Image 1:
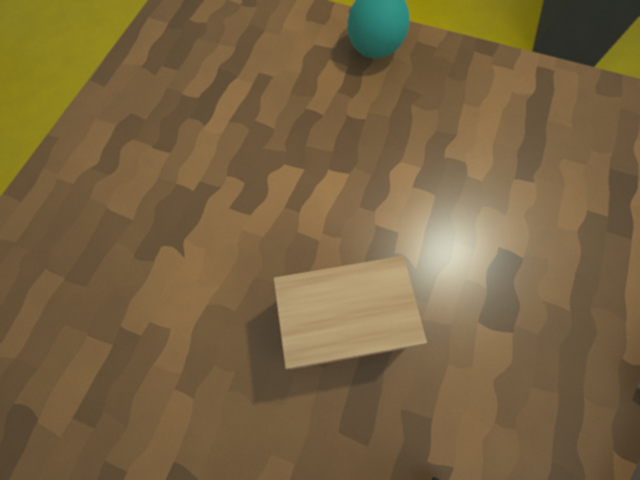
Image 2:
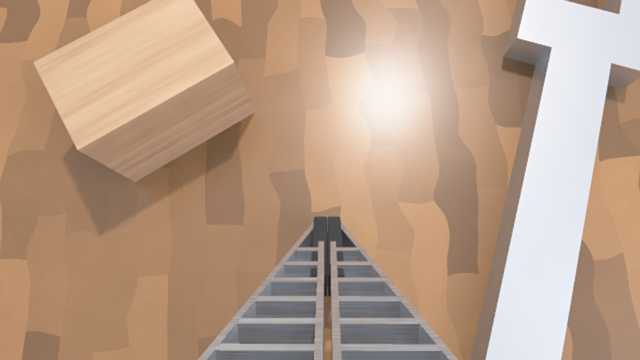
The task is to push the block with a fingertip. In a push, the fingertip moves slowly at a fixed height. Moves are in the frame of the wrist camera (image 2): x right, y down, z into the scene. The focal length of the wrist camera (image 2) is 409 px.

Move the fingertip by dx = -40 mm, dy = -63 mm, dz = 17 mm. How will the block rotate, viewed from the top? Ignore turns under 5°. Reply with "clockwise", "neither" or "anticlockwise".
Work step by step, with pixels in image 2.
The push goes from [327, 226] to [236, 78].
In image 2, it goes mostly up.
The center of mass is at [157, 90]. Projected to the push's height, it's at [170, 106].
The push's line passes right of the center of mass.
Pushing up, right of the center of mass, turns it counterclockwise.
Answer: anticlockwise
